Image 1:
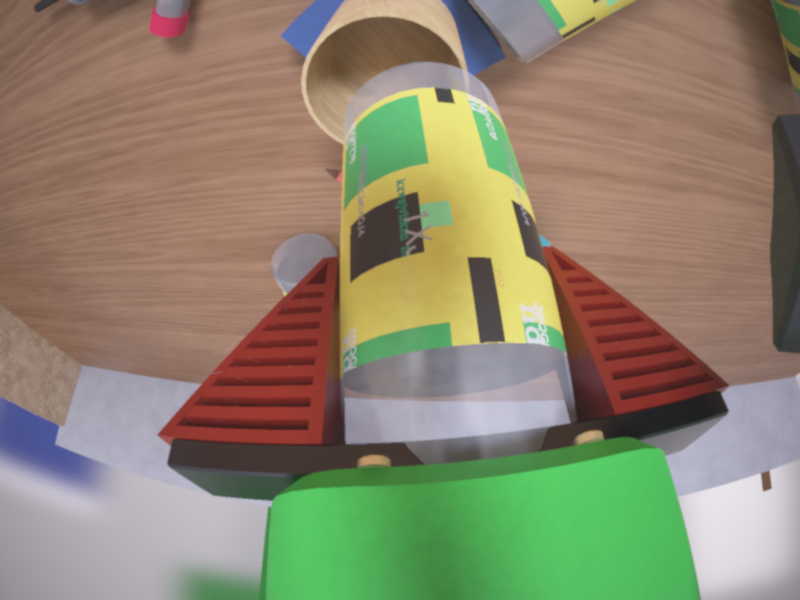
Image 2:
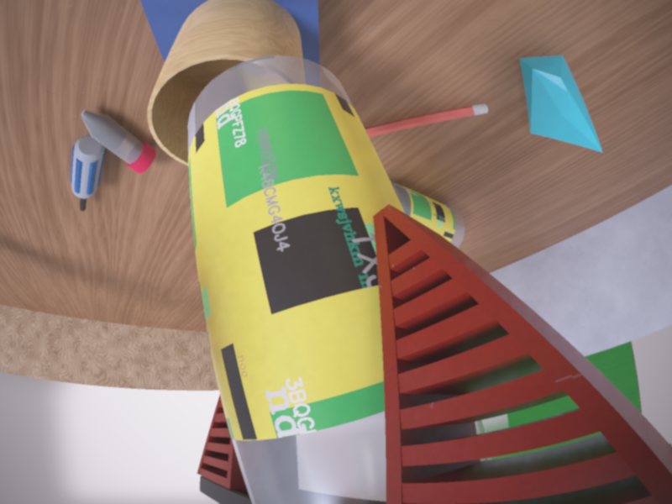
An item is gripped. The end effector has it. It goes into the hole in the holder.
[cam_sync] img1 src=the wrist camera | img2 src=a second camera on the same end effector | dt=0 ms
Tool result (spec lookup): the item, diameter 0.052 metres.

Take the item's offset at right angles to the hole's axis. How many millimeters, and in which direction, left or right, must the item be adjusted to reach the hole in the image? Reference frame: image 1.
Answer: 13.4 mm, left

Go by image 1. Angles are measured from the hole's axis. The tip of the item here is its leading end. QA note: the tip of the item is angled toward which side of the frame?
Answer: Left

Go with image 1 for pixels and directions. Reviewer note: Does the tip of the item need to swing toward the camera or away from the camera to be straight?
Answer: The tip needs to swing 7.4° away from the camera.

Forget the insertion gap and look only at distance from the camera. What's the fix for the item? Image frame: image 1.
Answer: Move it toward the camera.
